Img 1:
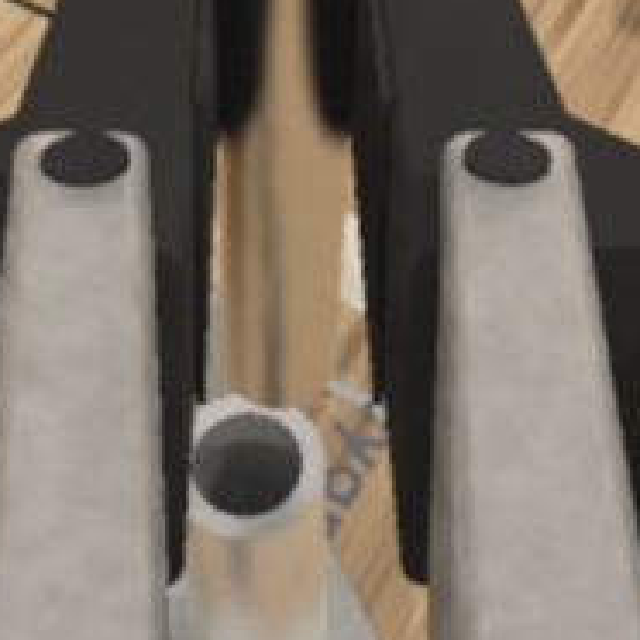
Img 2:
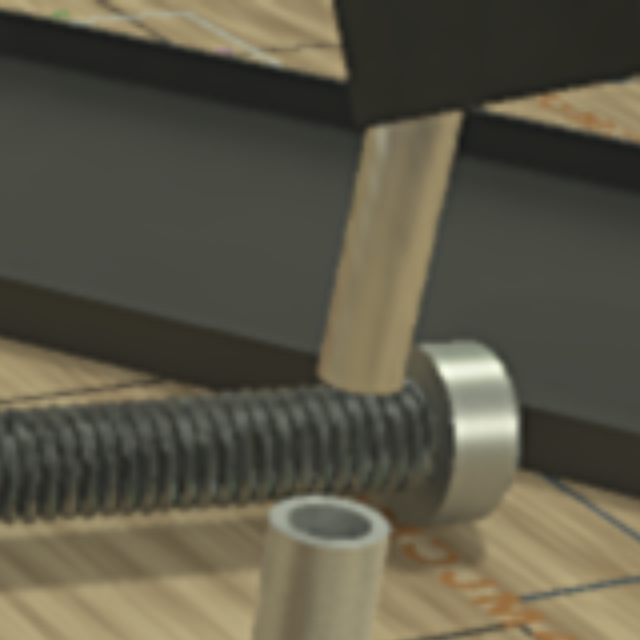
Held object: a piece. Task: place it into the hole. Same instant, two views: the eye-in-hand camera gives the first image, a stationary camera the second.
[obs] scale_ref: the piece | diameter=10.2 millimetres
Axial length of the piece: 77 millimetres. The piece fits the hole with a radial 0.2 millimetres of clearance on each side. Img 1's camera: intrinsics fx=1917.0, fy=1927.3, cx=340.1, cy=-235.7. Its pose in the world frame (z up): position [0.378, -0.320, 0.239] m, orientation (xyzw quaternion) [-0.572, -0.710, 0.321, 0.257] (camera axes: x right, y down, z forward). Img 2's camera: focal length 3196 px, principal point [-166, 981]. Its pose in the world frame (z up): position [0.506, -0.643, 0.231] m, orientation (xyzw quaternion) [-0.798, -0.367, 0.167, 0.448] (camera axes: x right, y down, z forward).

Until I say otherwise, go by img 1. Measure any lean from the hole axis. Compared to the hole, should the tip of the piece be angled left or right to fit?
Right.

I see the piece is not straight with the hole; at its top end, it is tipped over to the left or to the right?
It is tipped to the right.

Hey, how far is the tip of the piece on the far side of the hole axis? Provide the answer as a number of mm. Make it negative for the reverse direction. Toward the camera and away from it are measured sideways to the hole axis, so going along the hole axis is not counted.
0.3

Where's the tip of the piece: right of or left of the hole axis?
right

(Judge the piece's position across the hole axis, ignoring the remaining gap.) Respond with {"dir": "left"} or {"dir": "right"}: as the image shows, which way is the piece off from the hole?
{"dir": "right"}
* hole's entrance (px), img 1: [247, 463]
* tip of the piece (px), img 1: [279, 356]
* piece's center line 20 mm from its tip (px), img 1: [281, 230]
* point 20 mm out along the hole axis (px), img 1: [239, 347]
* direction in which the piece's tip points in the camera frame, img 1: [-0.03, 0.72, 0.69]
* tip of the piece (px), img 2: [359, 378]
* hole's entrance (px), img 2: [329, 521]
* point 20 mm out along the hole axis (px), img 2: [354, 367]
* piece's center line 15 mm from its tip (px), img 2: [385, 258]
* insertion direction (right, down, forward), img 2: [-0.06, 0.84, 0.54]
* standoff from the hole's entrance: 17.5 mm
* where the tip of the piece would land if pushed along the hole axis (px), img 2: [337, 511]
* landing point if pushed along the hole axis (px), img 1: [283, 457]

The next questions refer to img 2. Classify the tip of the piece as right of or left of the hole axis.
right

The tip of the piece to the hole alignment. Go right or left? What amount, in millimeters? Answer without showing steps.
0.8 mm left

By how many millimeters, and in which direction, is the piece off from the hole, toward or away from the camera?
3.4 mm away from the camera
